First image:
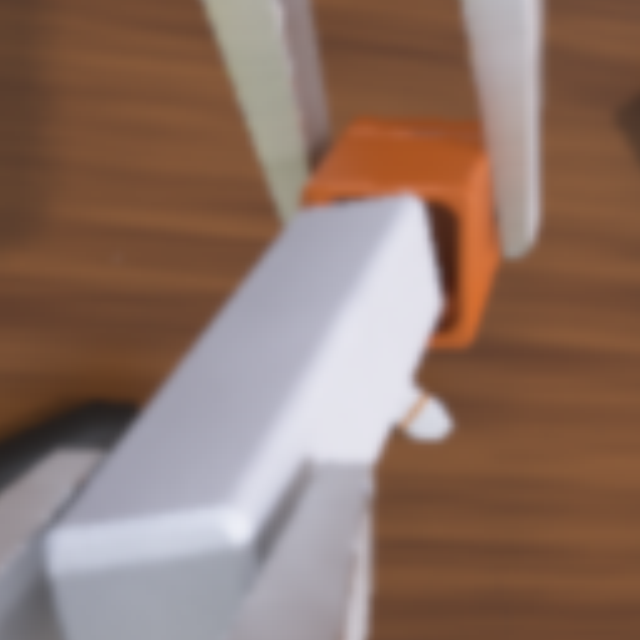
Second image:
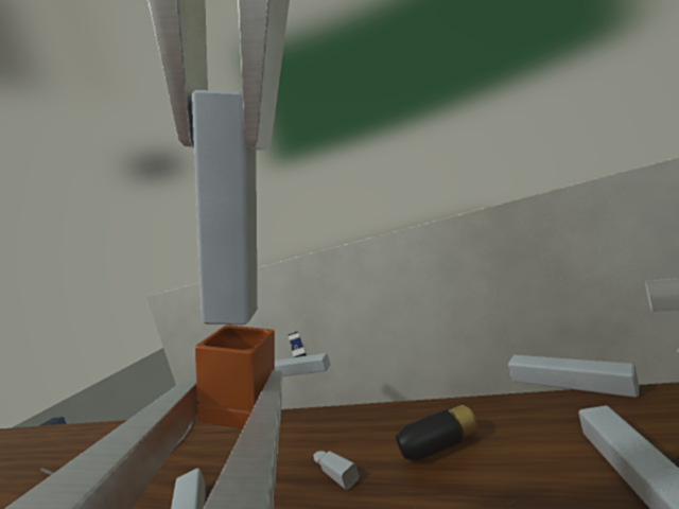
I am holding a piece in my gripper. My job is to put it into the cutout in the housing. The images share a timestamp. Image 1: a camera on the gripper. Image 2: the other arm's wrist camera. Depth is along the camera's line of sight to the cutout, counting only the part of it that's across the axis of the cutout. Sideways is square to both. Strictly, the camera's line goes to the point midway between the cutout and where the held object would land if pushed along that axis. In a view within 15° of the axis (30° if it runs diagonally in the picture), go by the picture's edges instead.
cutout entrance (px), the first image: [386, 268]
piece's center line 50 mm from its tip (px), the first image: [245, 471]
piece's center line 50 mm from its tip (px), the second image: [227, 170]
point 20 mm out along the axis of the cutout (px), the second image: [236, 284]

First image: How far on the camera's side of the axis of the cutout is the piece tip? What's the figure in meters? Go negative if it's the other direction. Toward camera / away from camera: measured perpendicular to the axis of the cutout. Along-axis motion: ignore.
0.0043

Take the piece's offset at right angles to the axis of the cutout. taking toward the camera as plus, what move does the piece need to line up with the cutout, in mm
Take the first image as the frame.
-4.3 mm

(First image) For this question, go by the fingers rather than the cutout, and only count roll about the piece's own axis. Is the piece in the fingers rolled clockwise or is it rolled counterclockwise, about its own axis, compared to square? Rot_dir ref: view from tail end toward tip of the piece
counterclockwise
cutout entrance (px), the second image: [237, 337]

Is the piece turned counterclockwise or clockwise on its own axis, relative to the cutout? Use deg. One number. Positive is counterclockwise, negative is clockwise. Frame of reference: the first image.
11

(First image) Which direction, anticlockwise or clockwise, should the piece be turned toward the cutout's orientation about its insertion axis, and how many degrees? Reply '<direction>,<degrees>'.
clockwise,11

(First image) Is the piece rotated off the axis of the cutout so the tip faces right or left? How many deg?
right, 1°

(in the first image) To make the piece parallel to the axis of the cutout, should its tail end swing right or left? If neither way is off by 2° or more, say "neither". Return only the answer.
neither
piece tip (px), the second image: [231, 317]
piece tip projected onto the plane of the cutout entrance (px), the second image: [231, 342]

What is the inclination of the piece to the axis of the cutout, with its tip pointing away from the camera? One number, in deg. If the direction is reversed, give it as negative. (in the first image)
1
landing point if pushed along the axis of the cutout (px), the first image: [384, 231]
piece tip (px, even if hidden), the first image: [368, 261]
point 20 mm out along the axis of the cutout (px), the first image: [351, 338]
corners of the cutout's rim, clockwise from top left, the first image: [314, 198], [458, 203], [456, 336], [315, 331]

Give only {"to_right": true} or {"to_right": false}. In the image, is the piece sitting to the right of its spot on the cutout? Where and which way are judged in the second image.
{"to_right": false}

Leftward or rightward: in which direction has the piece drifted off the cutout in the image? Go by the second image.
Leftward

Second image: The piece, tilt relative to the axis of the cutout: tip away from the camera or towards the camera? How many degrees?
away, 1°

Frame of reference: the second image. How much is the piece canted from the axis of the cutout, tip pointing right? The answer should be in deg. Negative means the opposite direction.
0
